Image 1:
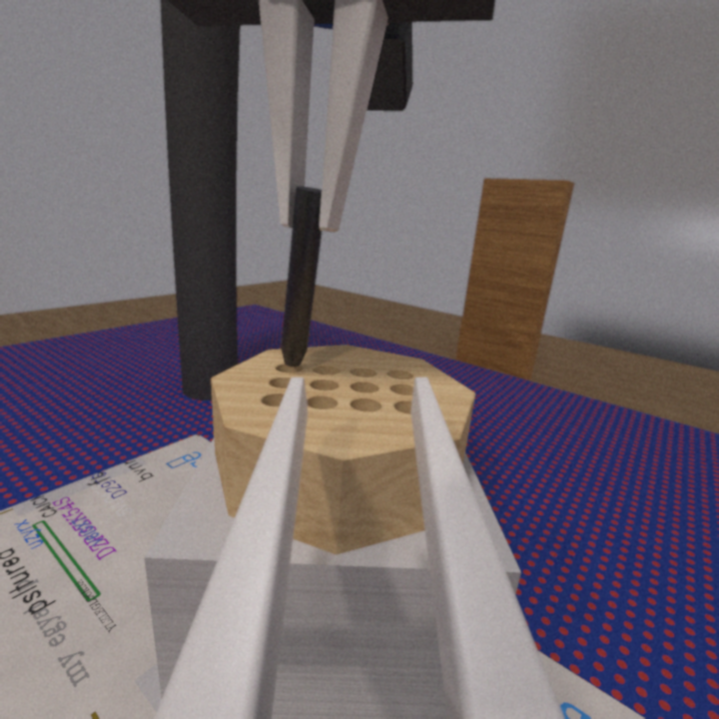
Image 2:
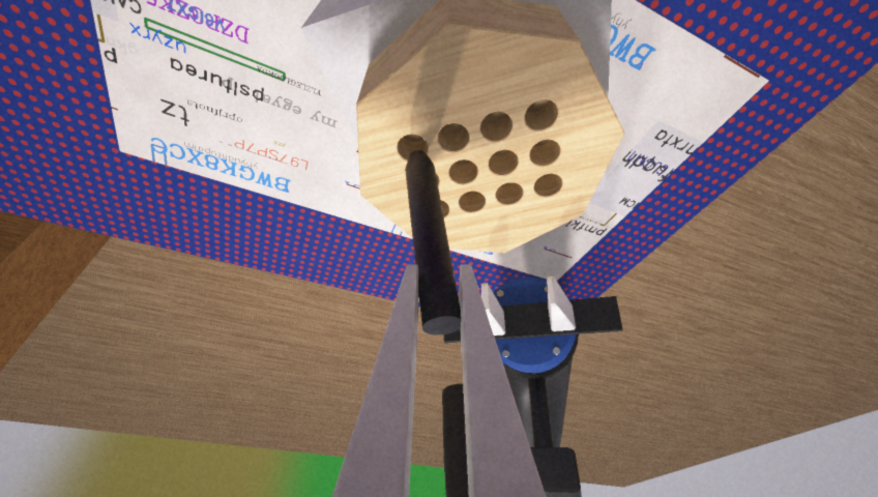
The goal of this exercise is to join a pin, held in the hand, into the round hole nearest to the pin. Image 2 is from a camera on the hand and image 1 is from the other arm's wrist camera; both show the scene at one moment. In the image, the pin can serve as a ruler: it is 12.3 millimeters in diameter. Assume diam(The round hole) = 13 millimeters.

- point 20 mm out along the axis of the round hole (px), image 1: [290, 327]
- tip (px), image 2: [418, 157]
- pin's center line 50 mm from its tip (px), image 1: [303, 259]

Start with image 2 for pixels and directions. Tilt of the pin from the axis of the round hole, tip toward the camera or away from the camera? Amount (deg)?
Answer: toward, 4.9°

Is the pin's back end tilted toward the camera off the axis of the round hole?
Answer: no
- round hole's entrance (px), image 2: [412, 148]
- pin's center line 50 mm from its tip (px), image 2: [431, 251]
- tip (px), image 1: [292, 363]

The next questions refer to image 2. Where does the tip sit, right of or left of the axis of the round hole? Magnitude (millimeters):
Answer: right, 2.7 mm

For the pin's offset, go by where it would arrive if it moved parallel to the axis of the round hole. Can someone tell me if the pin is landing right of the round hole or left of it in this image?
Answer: It's landing right of it.
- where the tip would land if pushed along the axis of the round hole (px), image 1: [292, 369]
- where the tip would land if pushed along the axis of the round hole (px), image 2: [418, 153]

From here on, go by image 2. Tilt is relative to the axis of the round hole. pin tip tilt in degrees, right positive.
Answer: -7.8

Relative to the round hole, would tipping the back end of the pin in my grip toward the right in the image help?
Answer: No

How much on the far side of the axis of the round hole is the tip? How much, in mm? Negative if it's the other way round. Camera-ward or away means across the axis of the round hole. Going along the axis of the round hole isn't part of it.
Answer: 1.9

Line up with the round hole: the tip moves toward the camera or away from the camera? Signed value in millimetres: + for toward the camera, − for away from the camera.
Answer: 1.9
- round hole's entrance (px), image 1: [289, 367]
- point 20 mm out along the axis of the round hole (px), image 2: [410, 177]

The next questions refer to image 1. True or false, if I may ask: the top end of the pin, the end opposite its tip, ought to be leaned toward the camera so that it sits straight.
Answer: False

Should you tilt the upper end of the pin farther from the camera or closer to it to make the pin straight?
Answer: farther
